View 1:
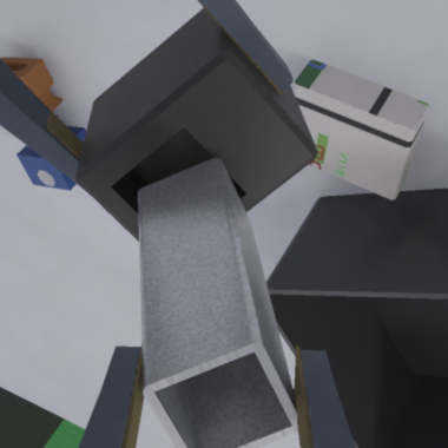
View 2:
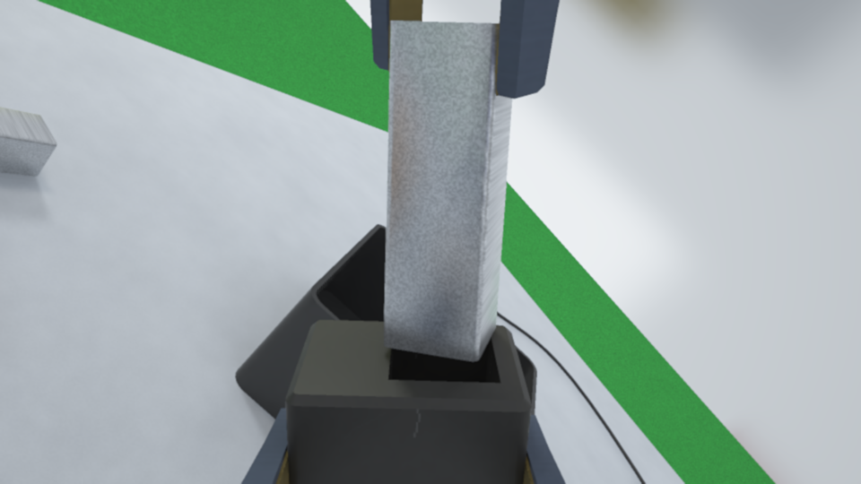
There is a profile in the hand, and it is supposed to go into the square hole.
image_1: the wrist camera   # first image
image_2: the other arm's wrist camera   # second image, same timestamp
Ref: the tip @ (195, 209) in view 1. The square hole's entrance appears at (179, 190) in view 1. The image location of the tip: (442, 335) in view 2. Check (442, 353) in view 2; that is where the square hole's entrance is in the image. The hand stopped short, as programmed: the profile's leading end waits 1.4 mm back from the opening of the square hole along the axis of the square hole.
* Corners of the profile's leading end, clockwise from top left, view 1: (135, 190), (219, 155), (252, 226), (172, 259)
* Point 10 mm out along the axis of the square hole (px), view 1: (179, 210)
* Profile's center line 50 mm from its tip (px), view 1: (216, 355)
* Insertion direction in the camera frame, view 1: [-0.07, -0.37, 0.93]
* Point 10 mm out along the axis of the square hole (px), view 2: (445, 309)
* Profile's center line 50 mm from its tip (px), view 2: (453, 95)
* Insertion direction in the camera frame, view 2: [-0.04, 0.94, 0.34]
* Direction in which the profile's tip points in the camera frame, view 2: [-0.04, 0.96, 0.27]
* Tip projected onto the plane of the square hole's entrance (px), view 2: (441, 340)
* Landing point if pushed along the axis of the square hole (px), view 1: (195, 206)
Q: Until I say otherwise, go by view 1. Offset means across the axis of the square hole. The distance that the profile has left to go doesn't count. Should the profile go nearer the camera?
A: Yes
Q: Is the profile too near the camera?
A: No
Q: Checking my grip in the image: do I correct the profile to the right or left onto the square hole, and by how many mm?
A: Left, 3.4 mm
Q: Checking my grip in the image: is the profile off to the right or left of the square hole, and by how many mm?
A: Right, 3.4 mm
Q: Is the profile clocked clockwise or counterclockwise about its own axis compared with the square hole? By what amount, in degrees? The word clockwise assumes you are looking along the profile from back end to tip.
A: Clockwise, 17°
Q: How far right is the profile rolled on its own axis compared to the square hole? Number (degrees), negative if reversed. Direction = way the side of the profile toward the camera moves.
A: +17
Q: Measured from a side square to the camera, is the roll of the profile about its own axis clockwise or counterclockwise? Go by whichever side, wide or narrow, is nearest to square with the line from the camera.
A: Counterclockwise
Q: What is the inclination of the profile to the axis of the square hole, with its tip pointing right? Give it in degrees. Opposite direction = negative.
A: -2
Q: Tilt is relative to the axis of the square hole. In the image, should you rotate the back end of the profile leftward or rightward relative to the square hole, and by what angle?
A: Leftward, 2°
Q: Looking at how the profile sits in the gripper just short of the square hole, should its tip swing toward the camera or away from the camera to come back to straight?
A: Its tip should swing 3° away from the camera.
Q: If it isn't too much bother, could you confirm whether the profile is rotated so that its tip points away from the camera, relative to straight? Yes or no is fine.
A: No
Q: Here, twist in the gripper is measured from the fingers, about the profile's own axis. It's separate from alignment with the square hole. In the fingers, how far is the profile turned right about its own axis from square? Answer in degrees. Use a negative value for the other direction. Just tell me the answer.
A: -24
